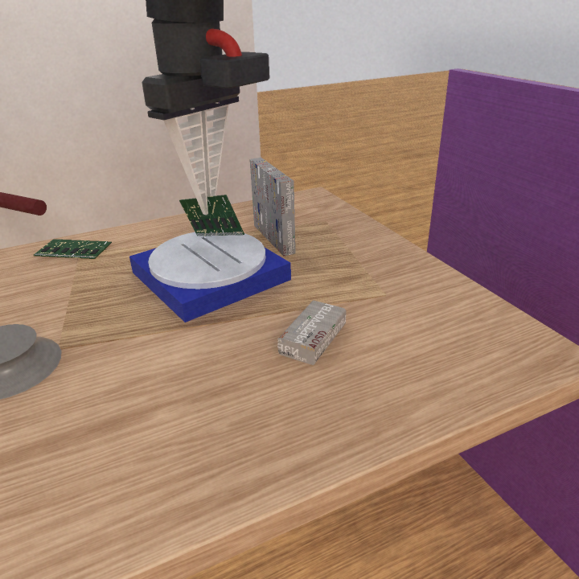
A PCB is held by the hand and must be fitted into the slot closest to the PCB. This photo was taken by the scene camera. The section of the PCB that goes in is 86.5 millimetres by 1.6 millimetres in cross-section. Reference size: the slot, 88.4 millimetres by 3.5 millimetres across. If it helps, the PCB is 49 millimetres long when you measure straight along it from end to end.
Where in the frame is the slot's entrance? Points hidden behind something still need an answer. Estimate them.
(220, 249)
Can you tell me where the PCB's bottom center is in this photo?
(219, 235)
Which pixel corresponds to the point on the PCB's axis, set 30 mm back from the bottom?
(208, 212)
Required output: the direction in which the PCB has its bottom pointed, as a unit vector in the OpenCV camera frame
[0.36, 0.82, 0.44]
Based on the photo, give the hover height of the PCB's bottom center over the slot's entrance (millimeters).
18.4 mm
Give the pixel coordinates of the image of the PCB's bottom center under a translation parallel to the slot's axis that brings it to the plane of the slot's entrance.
(221, 249)
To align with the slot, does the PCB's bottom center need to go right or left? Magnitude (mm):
left, 0.4 mm
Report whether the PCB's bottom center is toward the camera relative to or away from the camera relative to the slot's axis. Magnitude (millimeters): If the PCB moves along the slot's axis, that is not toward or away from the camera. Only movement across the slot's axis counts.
Can't tell exactly from this view: somewhere between 8.0 mm toward and 4.0 mm away. I'd look again from closer, or from another side.
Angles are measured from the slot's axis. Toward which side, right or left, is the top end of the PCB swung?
left
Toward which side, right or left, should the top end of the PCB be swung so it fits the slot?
right
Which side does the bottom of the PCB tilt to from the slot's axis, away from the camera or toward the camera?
toward
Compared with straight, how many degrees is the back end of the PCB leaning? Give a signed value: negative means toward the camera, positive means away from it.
+5.7°
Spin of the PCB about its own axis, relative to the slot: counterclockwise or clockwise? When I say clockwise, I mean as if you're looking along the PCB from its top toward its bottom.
counterclockwise
